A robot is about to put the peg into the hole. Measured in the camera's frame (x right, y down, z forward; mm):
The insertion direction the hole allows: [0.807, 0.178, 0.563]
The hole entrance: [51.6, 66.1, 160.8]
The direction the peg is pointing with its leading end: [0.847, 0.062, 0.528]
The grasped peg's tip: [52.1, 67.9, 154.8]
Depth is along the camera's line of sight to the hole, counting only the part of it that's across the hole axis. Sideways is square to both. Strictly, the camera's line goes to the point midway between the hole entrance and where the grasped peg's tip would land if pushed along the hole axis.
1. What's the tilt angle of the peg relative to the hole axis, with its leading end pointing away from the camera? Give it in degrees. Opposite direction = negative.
-5

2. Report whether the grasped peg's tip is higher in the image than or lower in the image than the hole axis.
lower

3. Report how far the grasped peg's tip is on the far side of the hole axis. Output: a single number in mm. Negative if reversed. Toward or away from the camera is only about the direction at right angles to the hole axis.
-3.9

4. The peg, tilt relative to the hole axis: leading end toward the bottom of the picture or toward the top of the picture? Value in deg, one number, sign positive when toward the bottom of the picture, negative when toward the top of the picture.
-5
